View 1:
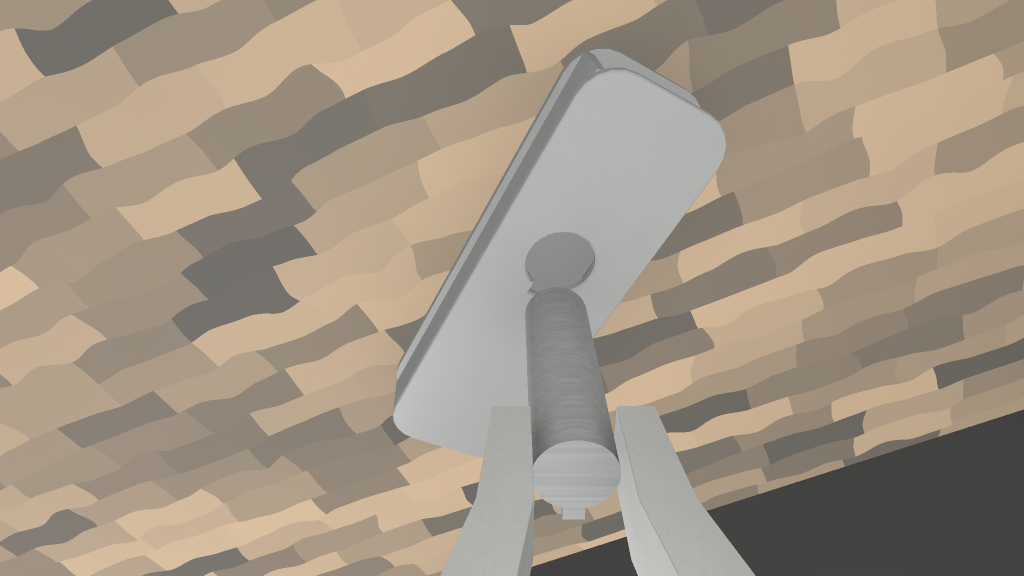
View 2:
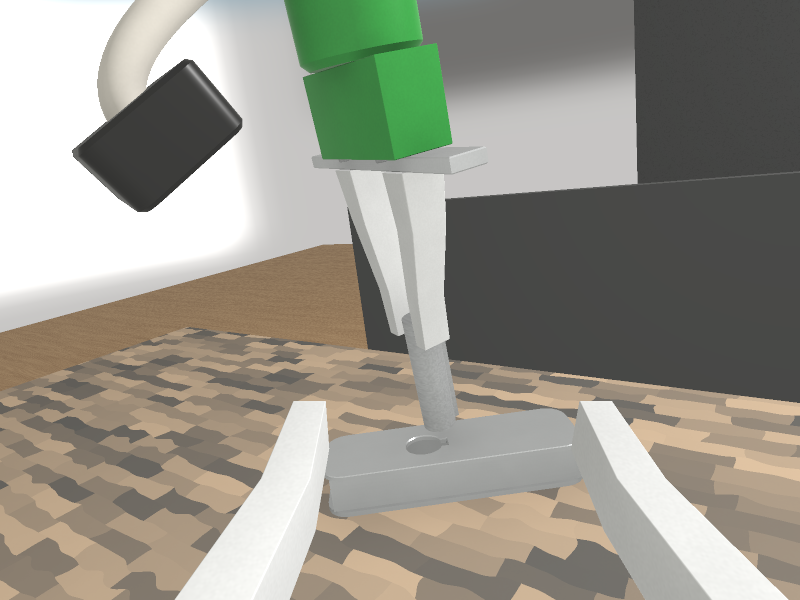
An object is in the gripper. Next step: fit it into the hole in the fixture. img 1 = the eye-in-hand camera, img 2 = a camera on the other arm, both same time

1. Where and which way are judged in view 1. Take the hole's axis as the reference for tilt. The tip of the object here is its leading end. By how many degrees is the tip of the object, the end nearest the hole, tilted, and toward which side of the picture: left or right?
2.5° to the right
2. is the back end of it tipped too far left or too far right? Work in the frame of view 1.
left
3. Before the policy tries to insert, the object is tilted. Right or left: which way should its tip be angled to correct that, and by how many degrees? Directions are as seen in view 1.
Left, 2.5 degrees
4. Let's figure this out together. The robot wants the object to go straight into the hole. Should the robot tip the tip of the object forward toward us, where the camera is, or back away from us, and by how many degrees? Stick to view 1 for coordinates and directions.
Forward toward us, 8.3 degrees.
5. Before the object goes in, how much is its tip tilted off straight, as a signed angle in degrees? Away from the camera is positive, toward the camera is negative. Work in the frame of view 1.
+8.3°
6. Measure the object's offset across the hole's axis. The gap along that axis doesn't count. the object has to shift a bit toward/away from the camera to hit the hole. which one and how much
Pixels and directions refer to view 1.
toward, 9.1 mm
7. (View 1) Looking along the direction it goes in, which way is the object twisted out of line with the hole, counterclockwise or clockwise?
It's twisted 27.8° counterclockwise out of line.
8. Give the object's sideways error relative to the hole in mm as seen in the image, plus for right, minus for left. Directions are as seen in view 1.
-4.7 mm
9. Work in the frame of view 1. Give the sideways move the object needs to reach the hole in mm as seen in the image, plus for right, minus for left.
+4.7 mm
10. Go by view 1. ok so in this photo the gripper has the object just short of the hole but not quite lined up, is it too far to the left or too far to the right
too far to the left
